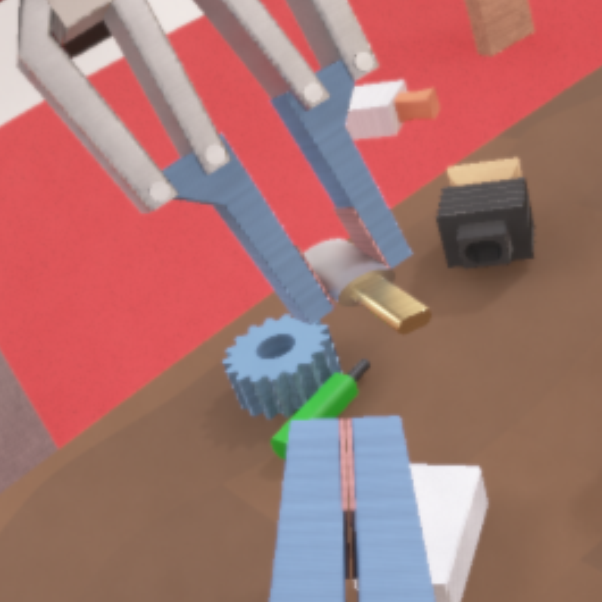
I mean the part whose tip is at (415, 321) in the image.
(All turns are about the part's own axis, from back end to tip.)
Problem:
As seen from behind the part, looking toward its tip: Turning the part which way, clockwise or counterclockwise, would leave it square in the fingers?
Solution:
clockwise
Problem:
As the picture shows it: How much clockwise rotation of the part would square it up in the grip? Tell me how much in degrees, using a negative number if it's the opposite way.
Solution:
-13
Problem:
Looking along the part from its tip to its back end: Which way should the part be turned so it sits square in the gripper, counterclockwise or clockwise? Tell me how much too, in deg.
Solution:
counterclockwise, 13°
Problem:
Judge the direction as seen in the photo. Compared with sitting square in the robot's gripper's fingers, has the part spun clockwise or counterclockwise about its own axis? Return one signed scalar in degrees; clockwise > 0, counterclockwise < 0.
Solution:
13
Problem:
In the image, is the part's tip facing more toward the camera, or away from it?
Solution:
toward
